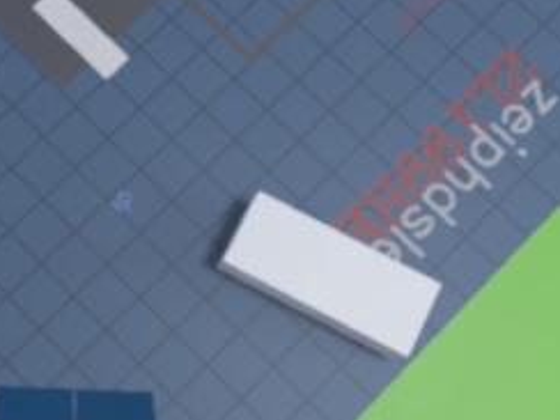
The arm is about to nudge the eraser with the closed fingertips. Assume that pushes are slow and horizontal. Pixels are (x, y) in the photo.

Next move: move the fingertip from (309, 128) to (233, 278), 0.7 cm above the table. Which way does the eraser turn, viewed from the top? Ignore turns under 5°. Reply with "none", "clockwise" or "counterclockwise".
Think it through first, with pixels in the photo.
In the photo, it goes mostly down.
The center of mass is at (326, 275).
The push's line passes left of the center of mass.
Pushing down, left of the center of mass, turns it counterclockwise.
Answer: counterclockwise
